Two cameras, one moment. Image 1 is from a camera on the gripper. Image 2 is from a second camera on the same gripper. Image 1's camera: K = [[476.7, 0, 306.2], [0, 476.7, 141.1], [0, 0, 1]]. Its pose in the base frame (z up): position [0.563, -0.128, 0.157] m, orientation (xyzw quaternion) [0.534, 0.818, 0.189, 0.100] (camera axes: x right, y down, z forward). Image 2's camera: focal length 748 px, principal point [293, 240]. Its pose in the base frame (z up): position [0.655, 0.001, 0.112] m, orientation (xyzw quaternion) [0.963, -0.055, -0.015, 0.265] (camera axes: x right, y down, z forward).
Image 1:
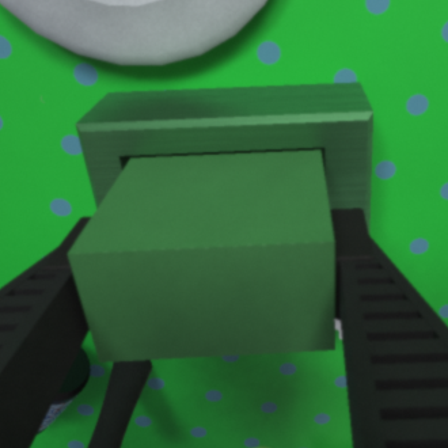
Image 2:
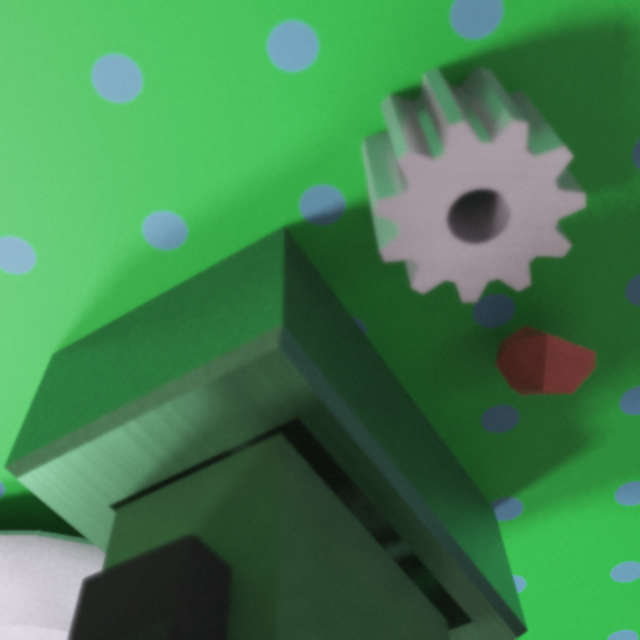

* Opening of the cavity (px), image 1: [228, 204]
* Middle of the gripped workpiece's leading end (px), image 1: [231, 200]
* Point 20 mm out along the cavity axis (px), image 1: [220, 243]
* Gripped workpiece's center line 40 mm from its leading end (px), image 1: [213, 291]
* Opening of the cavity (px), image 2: [302, 567]
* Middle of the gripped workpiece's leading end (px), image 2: [291, 568]
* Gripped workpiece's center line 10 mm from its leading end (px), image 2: [291, 623]
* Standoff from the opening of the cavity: 0.2 mm
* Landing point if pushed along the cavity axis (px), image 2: [291, 567]
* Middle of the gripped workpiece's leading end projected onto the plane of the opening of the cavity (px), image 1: [231, 199]

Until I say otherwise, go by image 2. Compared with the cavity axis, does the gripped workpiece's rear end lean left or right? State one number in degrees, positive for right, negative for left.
0

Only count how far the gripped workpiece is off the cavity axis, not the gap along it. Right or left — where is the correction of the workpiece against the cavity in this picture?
Right

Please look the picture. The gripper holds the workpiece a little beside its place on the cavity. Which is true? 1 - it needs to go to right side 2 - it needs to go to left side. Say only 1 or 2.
1
